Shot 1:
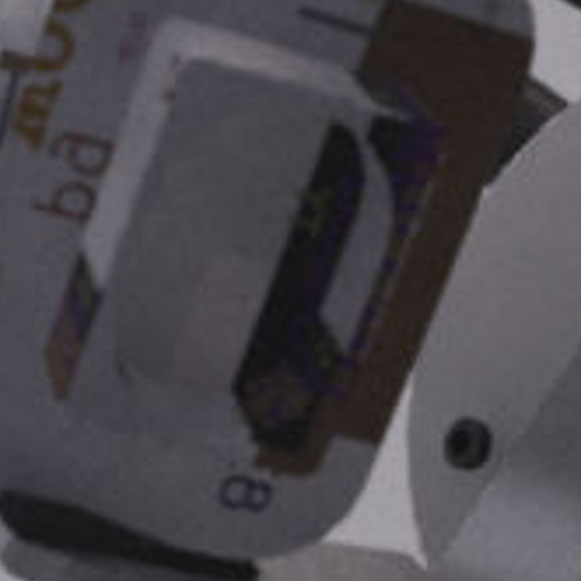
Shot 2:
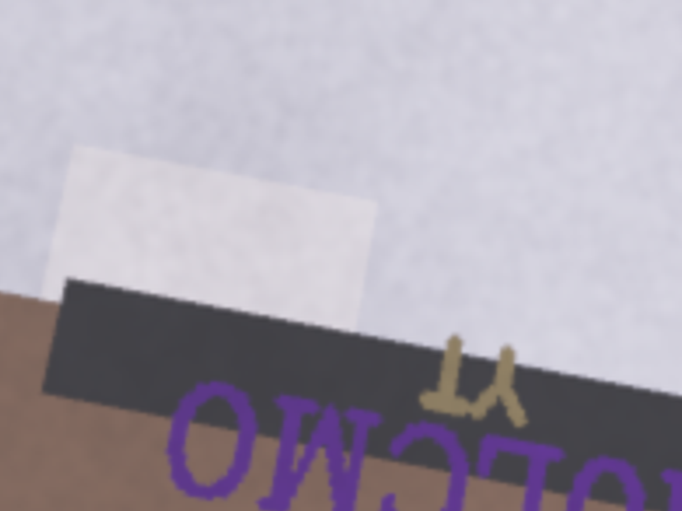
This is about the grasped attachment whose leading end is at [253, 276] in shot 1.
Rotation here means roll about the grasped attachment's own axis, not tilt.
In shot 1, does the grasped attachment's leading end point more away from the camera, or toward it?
Toward
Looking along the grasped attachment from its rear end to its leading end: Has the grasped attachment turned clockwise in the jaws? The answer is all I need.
Yes
